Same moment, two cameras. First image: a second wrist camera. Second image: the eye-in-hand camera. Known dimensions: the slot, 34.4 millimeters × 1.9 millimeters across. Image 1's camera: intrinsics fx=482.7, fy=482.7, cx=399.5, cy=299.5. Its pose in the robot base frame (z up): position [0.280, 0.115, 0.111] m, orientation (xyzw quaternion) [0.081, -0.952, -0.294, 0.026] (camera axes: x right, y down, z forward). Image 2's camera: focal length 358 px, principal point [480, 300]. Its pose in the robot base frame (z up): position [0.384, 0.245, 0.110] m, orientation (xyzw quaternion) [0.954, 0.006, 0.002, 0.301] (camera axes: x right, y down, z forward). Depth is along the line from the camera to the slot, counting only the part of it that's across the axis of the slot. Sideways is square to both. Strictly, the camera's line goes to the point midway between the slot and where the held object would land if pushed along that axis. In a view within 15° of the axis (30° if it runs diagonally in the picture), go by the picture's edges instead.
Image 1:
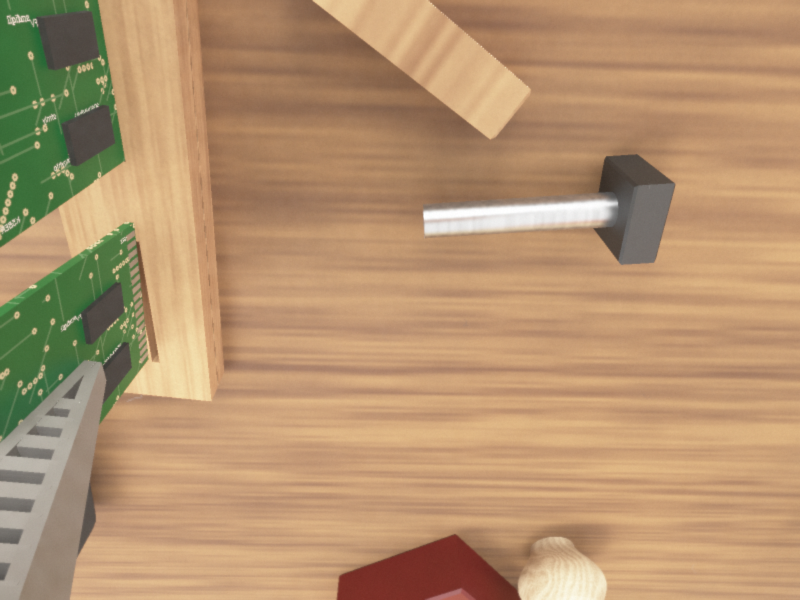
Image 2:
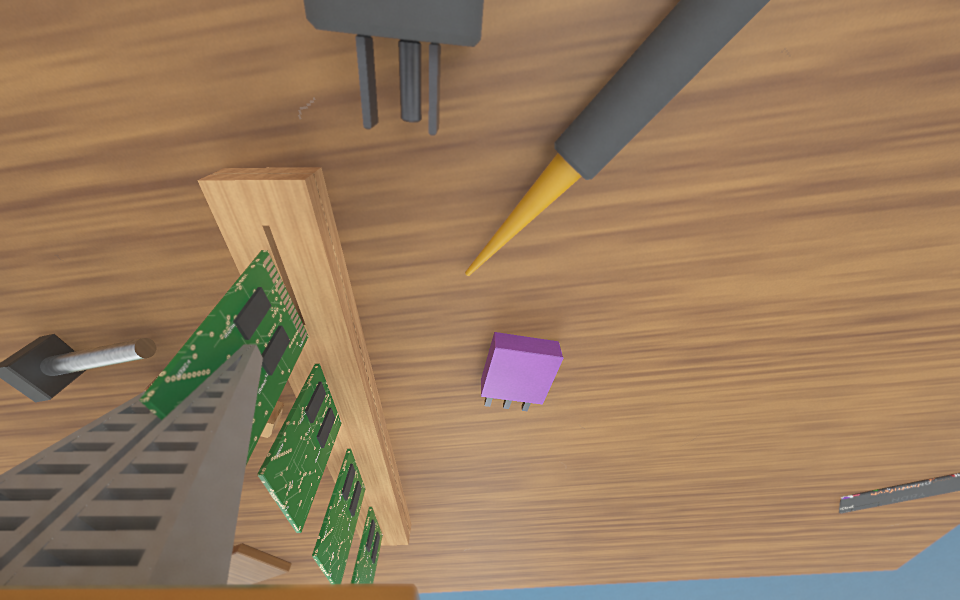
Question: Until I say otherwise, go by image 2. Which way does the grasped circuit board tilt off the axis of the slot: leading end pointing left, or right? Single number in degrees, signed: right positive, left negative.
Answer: -4
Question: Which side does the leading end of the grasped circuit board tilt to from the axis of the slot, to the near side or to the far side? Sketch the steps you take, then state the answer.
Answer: If it were straight, the grasped circuit board would be seen about 43° from end-on
It's seen about 49° from end-on
Its tail end leans 49 - 43 = 6° to the far side, so its leading end points to the near side
So: near side
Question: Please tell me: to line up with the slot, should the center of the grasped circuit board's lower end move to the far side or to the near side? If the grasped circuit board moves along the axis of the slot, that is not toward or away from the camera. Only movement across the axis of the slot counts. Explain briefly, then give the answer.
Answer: Image 2: leading end at [288, 297], slot at [285, 279]
Image 1: leading end at [138, 295], slot at [146, 306]
Let g be the gap along the axis, d the offset away from image 2's camera, and s the offset to the right in image 2
s ≈ 3.4 mm
In image 2 it looks 3.9 mm out along the axis: 0.66 g + 0.75 d - 0.02 s = 3.9
In image 1 it looks -1.4 mm out along the axis: 0.69 g - 0.71 d - 0.14 s = -1.4
Solving: g = 2.2 mm, d = 3.4 mm
So: near side
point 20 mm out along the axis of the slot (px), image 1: [102, 365]
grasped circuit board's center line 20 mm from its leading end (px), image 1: [89, 344]
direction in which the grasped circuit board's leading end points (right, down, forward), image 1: [-0.03, -0.47, 0.88]
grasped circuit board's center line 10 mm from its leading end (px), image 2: [273, 321]
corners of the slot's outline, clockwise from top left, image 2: [262, 225], [269, 225], [305, 325], [299, 325]
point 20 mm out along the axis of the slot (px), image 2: [250, 322]
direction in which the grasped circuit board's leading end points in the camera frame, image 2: [0.01, -0.67, 0.75]
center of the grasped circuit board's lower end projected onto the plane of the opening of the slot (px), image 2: [291, 293]
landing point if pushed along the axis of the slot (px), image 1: [142, 289]
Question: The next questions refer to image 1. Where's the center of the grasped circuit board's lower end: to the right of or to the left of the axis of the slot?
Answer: left
